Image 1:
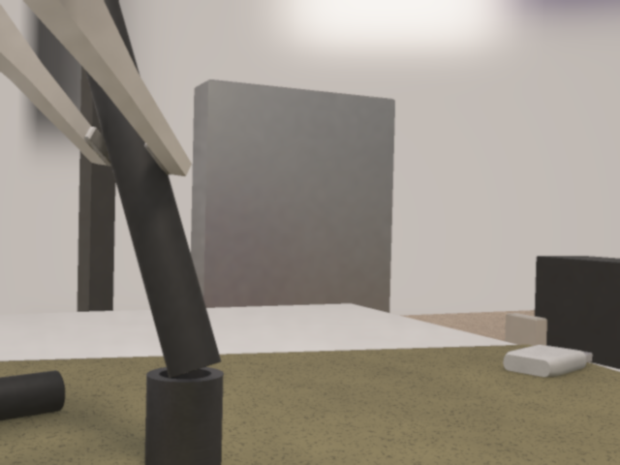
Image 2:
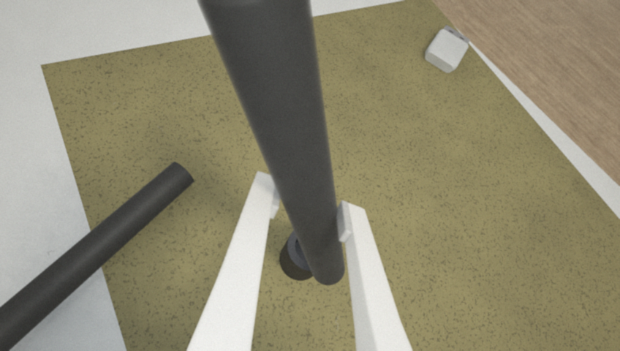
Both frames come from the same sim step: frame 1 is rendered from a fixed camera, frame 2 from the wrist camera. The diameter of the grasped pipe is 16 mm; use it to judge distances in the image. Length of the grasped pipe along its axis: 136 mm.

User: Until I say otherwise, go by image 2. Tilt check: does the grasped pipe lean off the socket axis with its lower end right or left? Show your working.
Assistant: Lower end at (328, 268)
50 mm back along its center line: (316, 225)
If it were straight, that would be at (367, 239)
The difference has a component of 47.1 px left
At about 2.74 px/mm, that's 47.1 / 2.74 = 17.2 mm
Its top leans asin(17.2 / 50) = 20° that way, so its lower end points right
So: Right

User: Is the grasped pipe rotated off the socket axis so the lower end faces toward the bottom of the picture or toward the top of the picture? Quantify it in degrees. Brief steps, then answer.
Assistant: Lower end at (328, 268)
50 mm back along its center line: (316, 225)
If it were straight, that would be at (367, 239)
The difference has a component of 13.8 px toward the top of the picture
At about 2.78 px/mm, that's 13.8 / 2.78 = 5.0 mm
Its top leans asin(5.0 / 50) = 6° that way, so its lower end points toward the bottom of the picture
So: 6° down

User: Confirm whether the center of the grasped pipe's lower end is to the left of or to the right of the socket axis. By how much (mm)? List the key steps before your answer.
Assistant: Lower end at (328, 268), socket at (311, 246)
Gap along the axis ≈ 3.9 mm
Pushed straight in, it lands at (326, 270)
Its miss has a component of 14.6 px right
Scale that way ≈ 1.97 px/mm
Offset = 14.6 / 1.97 = 7.4 mm
So: 7.4 mm right

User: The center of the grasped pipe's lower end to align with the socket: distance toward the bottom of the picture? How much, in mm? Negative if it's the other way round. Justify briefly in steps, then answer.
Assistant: Lower end at (328, 268), socket at (311, 246)
Gap along the axis ≈ 3.9 mm
Pushed straight in, it lands at (326, 270)
Its miss has a component of 22.7 px toward the bottom of the picture
Scale that way ≈ 2.04 px/mm
Offset = 22.7 / 2.04 = 11.1 mm
So: -11.1
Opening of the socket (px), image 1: (185, 373)
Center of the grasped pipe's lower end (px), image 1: (195, 369)
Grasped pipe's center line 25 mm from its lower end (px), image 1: (173, 289)
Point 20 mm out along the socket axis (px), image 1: (186, 309)
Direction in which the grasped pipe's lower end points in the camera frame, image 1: [0.29, 0.94, -0.15]
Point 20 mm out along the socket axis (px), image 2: (321, 234)
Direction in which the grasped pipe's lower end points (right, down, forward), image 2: [0.13, 0.54, 0.83]
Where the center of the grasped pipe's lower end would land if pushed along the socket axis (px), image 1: (195, 382)

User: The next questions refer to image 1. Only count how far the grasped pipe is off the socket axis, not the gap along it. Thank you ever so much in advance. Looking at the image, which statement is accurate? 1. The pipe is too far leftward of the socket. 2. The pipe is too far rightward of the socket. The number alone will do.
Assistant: 2

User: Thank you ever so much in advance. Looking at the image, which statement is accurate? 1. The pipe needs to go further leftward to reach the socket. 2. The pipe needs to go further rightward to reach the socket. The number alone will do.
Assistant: 1
